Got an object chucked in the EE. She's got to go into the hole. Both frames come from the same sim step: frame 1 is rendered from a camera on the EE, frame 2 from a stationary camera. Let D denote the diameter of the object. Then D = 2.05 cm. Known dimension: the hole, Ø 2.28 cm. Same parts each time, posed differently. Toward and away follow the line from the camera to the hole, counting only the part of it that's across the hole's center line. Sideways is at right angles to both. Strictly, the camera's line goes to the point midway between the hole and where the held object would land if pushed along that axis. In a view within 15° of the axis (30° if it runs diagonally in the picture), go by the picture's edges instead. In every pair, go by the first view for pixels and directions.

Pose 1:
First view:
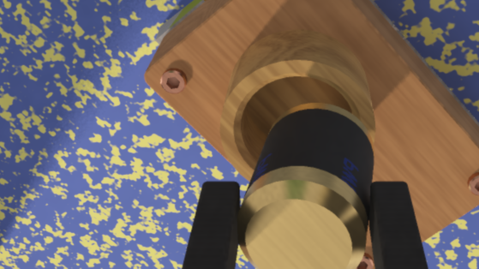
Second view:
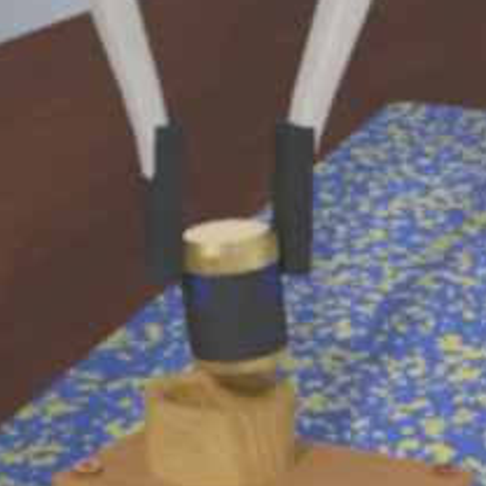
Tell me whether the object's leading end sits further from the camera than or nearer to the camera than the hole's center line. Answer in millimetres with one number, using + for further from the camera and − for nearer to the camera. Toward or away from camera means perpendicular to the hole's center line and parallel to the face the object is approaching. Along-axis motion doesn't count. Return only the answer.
0.2
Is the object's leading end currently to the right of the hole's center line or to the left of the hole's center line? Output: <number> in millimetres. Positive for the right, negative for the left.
4.6
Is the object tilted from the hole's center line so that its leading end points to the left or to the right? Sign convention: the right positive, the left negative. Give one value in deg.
8
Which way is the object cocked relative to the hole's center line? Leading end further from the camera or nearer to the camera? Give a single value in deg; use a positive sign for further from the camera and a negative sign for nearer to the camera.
0
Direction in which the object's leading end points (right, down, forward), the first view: [0.15, -0.38, 0.91]

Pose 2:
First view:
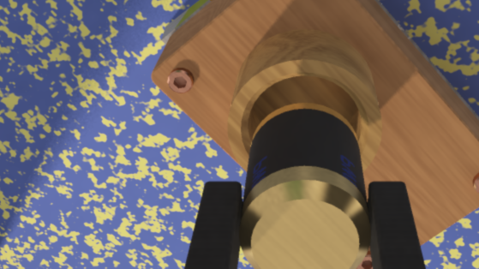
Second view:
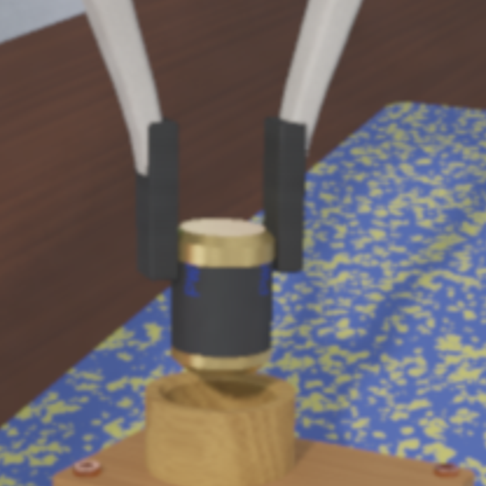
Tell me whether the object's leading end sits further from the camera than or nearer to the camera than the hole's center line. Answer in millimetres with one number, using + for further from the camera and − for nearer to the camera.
0.1
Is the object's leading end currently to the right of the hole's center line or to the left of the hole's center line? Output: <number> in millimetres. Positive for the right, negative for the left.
0.0
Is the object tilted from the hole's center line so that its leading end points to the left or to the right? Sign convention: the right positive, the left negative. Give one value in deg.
0
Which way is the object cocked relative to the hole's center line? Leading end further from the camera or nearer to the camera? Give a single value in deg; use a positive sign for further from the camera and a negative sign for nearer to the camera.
0
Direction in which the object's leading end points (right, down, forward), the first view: [0.00, -0.37, 0.93]

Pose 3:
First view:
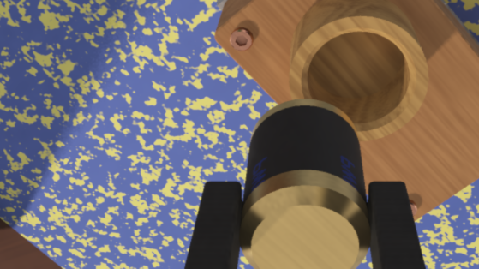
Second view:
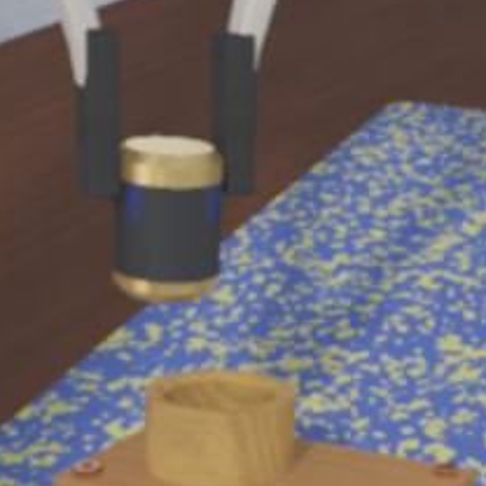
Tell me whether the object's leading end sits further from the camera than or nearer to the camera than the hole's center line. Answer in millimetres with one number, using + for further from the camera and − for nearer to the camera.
0.1
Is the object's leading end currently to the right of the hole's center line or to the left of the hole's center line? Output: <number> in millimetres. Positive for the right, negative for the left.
-12.0
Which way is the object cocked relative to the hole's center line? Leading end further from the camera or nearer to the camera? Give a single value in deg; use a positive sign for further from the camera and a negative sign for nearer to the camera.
-3
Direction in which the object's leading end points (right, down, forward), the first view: [0.00, -0.44, 0.90]

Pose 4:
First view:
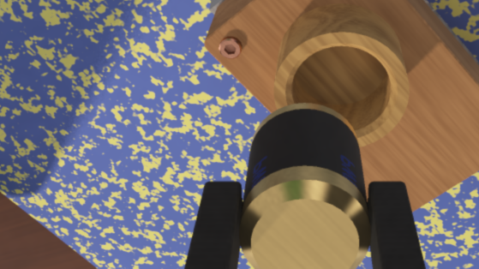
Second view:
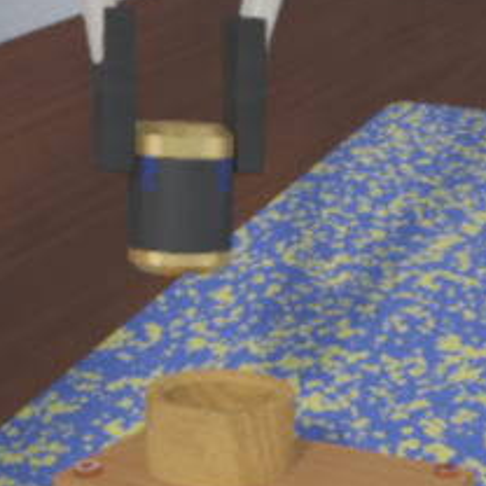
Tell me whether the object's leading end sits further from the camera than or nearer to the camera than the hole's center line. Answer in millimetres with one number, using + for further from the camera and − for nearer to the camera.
-3.4
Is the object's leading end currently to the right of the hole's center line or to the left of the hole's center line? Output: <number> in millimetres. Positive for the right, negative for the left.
-7.5
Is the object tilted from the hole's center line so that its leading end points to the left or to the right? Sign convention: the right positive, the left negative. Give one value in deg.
-2
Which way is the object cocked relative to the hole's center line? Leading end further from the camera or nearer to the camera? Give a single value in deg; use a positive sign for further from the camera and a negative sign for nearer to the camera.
4
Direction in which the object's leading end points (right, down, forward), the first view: [0.00, -0.37, 0.93]

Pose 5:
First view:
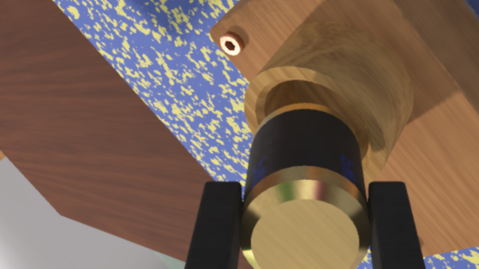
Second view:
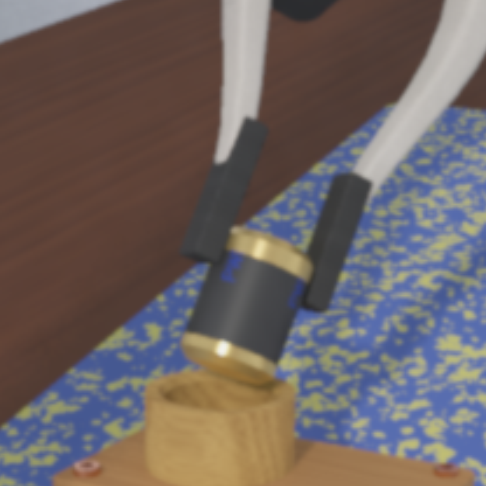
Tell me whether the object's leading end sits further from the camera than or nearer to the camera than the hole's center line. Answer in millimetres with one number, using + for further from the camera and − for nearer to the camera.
-0.2
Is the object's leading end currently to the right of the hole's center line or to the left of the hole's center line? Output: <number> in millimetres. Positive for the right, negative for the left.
0.5
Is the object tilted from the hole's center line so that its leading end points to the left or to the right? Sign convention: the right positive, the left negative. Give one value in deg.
-17
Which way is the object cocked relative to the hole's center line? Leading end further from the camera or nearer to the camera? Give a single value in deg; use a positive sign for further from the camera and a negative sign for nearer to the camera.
25
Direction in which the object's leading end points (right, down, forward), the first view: [0.00, -0.37, 0.93]
